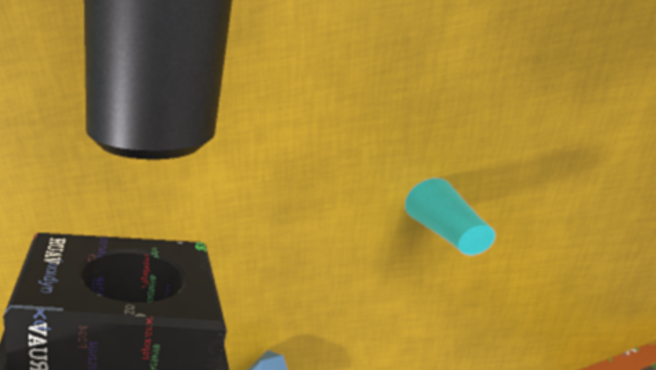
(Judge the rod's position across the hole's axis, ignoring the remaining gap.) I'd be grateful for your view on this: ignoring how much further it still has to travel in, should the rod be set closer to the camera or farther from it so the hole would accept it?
farther
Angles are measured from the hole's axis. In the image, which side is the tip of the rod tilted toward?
Right
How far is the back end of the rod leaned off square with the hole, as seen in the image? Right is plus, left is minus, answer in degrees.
-2.0°
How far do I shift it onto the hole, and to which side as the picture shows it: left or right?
0.9 mm to the left
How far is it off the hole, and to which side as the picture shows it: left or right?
0.9 mm to the right
